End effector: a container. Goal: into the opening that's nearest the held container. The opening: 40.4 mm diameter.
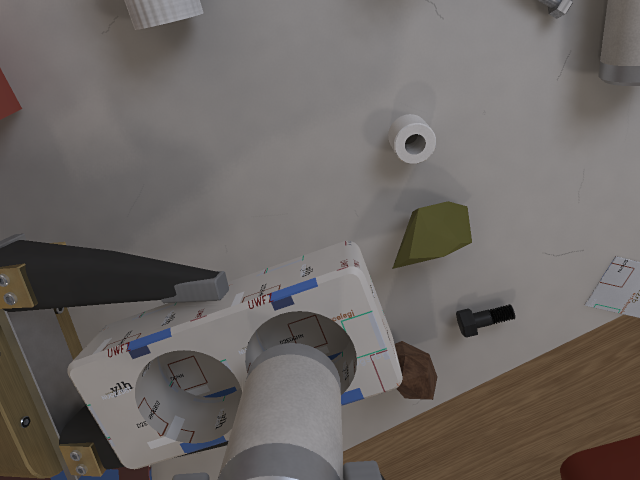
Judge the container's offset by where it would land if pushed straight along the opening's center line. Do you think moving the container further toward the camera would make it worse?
No
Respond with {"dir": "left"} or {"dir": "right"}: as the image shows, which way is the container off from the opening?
{"dir": "left"}
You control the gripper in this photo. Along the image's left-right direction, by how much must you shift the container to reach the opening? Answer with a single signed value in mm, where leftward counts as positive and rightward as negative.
-1.7 mm
